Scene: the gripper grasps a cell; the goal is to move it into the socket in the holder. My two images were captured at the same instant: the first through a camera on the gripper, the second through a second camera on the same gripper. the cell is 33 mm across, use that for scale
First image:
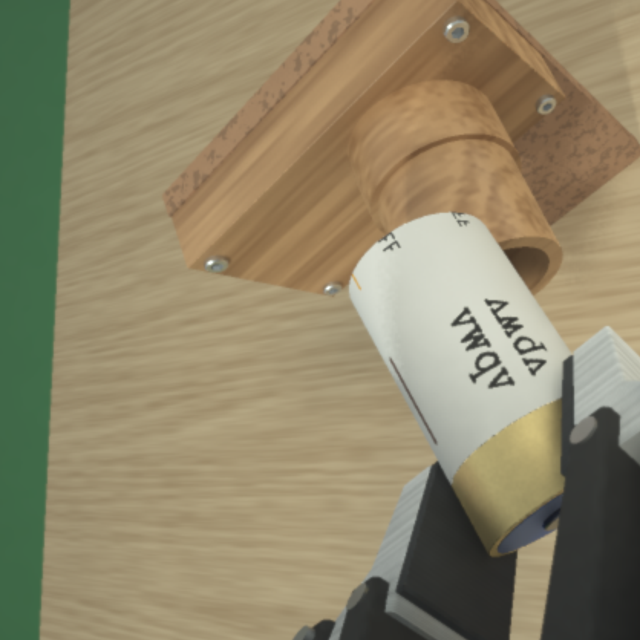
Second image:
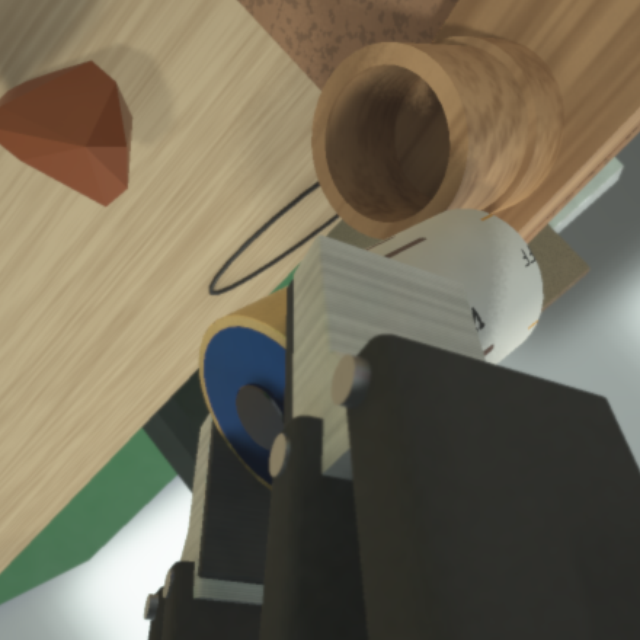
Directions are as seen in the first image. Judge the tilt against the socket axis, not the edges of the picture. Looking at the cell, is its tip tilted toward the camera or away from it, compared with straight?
away

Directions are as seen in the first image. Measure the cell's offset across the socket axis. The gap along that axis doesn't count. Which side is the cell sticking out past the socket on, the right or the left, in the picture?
left

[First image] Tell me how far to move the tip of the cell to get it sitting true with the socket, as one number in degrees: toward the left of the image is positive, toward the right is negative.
-6°

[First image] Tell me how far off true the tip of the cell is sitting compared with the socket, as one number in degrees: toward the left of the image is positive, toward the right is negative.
6°

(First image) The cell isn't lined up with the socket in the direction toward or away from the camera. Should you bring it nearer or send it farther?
Farther

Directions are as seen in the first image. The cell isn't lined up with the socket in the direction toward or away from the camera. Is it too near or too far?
Too near

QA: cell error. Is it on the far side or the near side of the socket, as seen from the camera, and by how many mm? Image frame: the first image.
Near side, 34.6 mm
